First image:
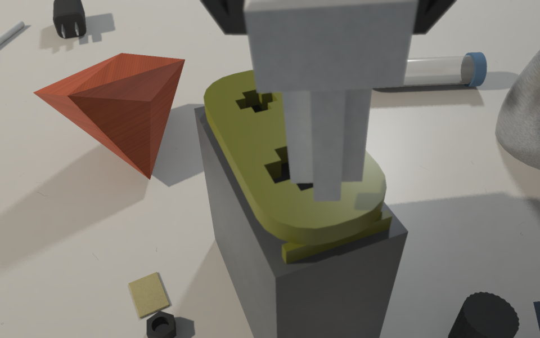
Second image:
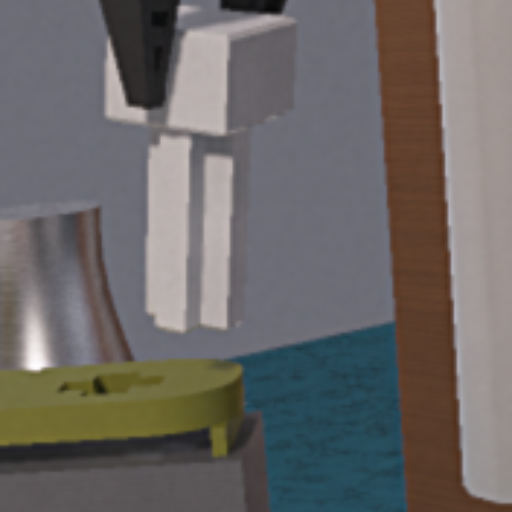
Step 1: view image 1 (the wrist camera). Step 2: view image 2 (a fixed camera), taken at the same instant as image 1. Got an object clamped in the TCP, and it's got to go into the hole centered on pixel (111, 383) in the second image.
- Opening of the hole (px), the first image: (300, 165)
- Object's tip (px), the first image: (325, 174)
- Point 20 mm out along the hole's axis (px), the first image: (301, 115)
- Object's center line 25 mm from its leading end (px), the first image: (325, 111)
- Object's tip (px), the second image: (194, 321)
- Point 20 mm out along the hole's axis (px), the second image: (102, 292)
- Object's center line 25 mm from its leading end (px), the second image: (197, 206)
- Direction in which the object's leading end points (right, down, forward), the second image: [0.00, 0.92, 0.39]
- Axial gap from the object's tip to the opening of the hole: 12.5 mm
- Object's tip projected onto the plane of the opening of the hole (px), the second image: (199, 378)
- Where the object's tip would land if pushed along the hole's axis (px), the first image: (323, 205)

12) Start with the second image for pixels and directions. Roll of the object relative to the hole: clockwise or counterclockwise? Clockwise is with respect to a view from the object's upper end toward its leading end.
Clockwise

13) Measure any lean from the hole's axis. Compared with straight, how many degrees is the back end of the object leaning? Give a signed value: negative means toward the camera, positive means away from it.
-9°

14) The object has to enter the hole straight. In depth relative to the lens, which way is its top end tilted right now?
Toward the lens

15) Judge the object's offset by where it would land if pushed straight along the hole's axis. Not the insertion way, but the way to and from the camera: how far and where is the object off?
4.2 mm too close to the camera

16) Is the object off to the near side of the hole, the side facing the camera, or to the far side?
near

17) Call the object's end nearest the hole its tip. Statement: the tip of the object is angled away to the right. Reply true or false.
false

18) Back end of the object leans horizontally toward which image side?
Right

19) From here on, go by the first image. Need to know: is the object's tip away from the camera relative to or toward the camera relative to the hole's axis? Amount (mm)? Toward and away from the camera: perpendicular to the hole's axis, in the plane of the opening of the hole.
Toward, 17.7 mm

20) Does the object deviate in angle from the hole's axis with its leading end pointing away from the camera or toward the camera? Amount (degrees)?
Away, 10°
